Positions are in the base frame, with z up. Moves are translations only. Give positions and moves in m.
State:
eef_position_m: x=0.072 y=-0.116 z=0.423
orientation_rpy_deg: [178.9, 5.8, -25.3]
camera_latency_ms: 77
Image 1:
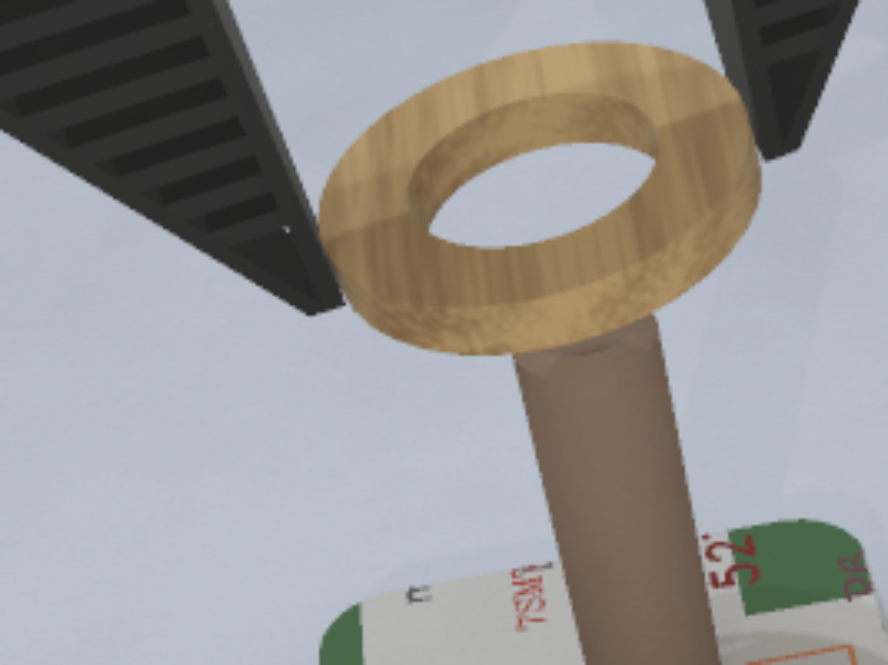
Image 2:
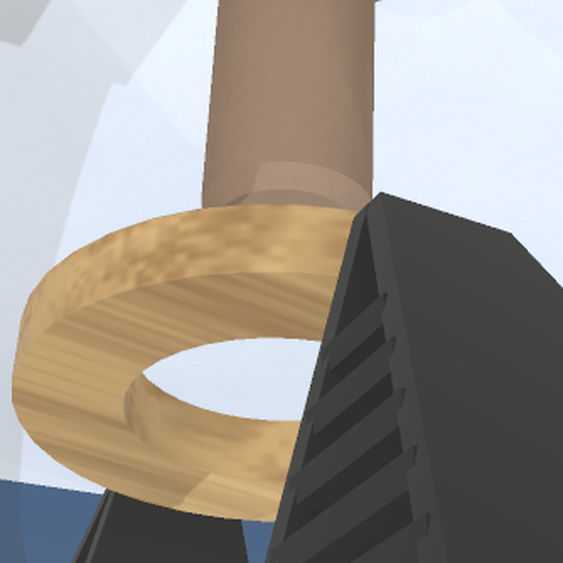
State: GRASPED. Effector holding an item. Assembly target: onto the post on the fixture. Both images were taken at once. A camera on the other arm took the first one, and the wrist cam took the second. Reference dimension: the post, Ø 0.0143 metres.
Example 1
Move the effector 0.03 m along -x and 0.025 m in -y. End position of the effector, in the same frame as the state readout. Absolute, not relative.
x=0.042 y=-0.141 z=0.423

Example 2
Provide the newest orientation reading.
[178.9, 5.8, -25.3]

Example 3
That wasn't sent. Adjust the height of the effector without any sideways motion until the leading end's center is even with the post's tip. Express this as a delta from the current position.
x=0.000 y=0.000 z=-0.012
